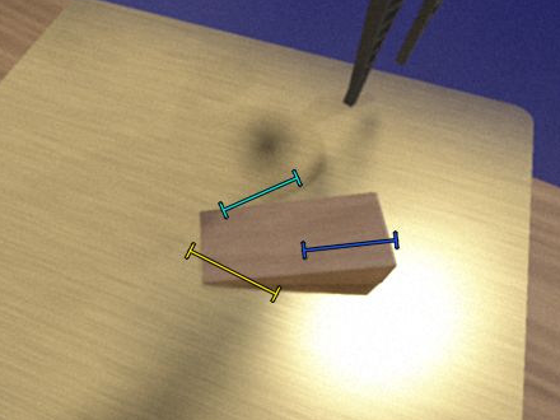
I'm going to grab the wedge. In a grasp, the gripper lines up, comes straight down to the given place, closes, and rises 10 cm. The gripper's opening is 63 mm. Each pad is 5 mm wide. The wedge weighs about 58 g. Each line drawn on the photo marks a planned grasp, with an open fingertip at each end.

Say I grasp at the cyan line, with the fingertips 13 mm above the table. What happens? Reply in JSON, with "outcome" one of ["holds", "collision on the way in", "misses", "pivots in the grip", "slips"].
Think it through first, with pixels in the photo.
Open fingertips: (223, 210) and (297, 177)
Way in: clear.
Between the pads: nothing. They close 4 mm short of it.
Answer: {"outcome": "misses"}
